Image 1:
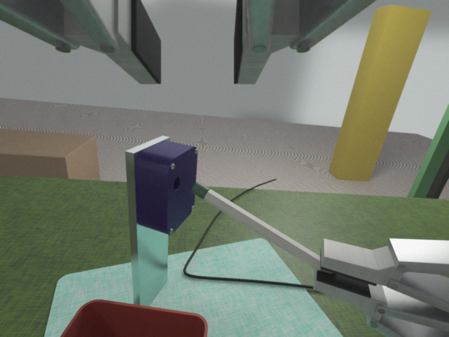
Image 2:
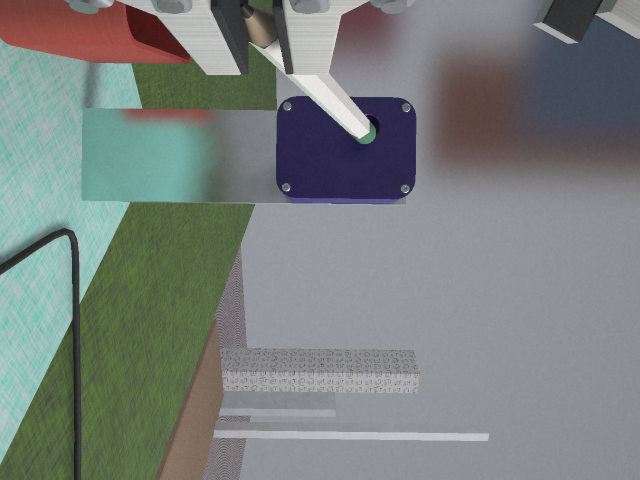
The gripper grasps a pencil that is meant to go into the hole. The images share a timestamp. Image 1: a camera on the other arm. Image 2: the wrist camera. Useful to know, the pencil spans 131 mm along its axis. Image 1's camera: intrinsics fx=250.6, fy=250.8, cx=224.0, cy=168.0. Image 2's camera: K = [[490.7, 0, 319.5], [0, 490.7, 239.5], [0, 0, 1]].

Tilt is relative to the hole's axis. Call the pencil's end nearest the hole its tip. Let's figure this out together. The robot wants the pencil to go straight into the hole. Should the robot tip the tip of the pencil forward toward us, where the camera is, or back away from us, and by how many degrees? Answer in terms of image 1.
Back away from us, 8 degrees.
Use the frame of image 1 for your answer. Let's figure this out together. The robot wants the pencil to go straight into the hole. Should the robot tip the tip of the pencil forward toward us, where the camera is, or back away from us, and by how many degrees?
Back away from us, 8 degrees.
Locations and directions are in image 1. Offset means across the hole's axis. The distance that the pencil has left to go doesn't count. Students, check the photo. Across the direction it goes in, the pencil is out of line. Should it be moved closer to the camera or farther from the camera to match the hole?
Closer
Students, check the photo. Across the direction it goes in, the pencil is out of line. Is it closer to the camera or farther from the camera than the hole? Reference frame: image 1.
Farther
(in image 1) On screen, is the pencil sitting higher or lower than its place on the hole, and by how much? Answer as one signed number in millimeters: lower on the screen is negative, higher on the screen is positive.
+1.2 mm
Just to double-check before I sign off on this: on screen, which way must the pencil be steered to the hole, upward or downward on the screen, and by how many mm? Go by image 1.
Downward, 1.2 mm
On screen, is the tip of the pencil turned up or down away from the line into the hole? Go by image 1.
up
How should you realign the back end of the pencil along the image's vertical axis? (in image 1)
Tilt it up
